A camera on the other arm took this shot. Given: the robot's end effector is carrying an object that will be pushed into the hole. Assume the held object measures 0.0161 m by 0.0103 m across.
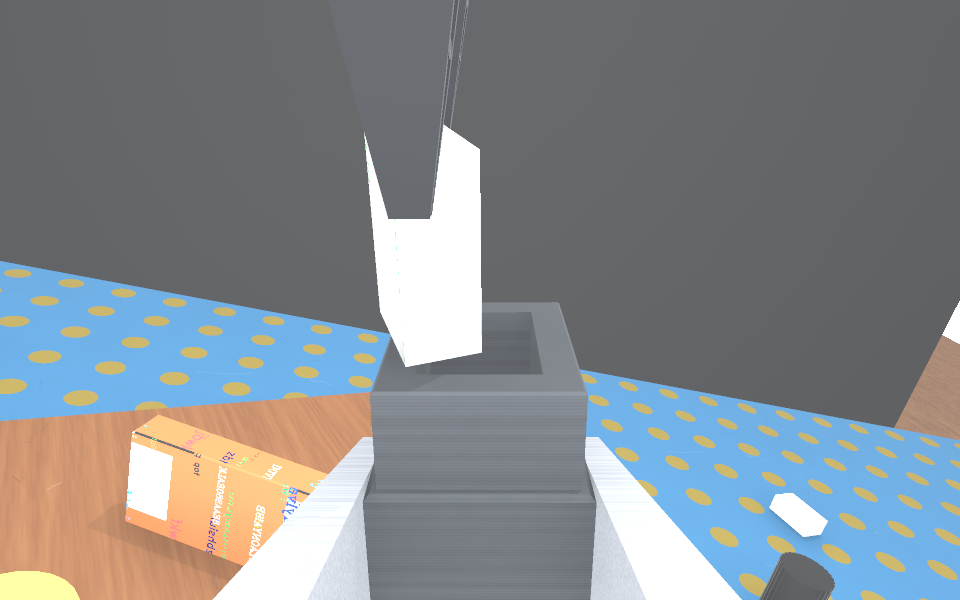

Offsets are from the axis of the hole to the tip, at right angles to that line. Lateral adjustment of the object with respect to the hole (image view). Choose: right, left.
Right

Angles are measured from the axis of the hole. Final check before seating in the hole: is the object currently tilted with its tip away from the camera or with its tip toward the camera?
It is tilted with its tip 7° away from the camera.

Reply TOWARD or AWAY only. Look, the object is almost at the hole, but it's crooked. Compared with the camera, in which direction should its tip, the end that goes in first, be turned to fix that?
TOWARD

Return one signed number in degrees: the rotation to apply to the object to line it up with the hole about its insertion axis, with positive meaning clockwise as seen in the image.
20

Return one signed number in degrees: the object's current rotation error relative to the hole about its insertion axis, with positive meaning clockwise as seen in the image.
-20

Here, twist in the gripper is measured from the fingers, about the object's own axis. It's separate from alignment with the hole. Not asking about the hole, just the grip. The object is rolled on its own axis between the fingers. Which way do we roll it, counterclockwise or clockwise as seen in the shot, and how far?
Clockwise, 20°

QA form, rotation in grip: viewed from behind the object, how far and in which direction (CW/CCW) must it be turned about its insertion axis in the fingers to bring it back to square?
20° CW
